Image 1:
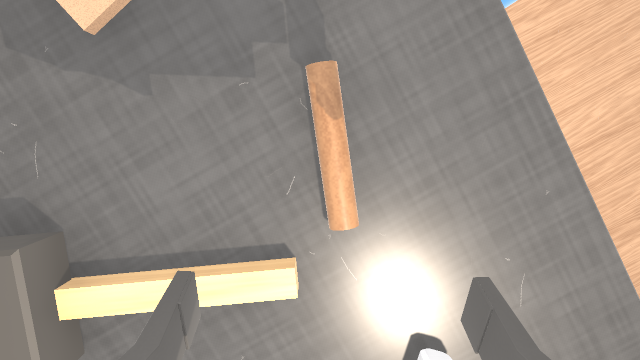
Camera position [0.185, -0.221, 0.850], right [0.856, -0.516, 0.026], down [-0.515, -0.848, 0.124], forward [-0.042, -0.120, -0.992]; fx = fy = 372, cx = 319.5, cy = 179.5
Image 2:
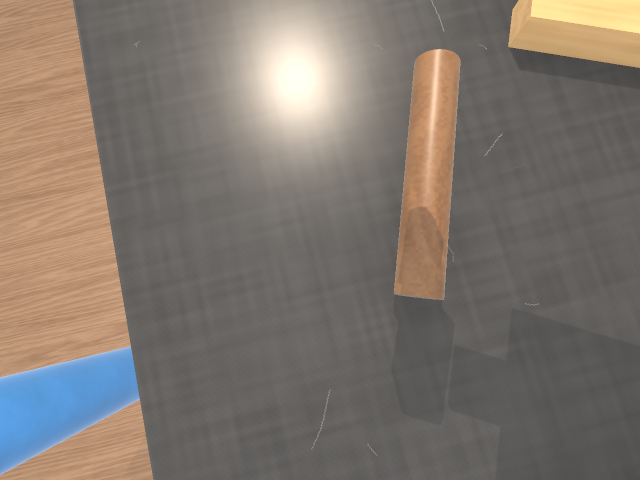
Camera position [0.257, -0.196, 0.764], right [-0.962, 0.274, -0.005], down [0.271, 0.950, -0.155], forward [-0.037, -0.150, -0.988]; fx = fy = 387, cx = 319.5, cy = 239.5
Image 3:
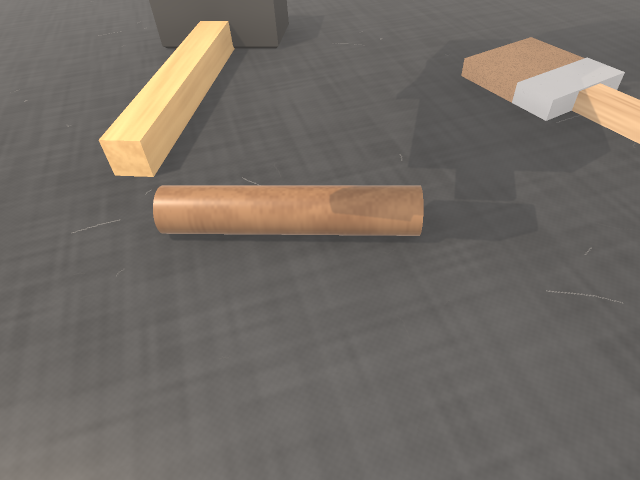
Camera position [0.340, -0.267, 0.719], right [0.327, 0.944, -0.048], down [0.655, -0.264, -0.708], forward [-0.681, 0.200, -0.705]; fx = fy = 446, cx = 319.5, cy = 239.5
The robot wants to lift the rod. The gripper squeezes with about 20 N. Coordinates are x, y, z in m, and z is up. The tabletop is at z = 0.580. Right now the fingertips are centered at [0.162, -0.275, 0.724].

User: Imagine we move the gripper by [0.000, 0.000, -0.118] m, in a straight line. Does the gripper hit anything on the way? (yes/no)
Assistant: no
